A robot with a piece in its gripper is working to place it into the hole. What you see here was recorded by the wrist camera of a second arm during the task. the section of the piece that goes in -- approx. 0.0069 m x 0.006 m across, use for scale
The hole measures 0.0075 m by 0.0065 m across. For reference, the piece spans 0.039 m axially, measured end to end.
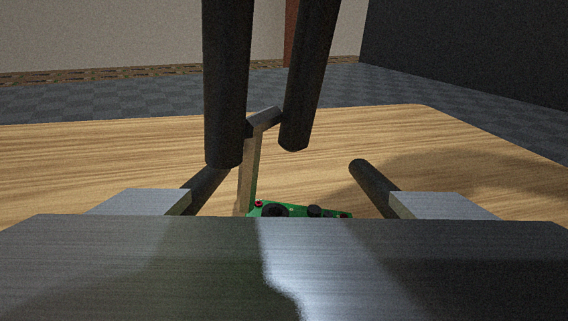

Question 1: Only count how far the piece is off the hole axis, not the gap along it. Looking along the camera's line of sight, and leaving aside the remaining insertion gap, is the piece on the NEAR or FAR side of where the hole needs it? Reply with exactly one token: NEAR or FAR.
NEAR

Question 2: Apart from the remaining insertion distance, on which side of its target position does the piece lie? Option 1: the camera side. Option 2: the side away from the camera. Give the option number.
1

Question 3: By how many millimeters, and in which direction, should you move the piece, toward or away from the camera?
14.6 mm away from the camera

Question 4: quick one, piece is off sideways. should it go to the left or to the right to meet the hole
to the right

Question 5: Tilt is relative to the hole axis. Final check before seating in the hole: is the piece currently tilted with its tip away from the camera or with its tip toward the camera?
It is tilted with its tip 4° away from the camera.
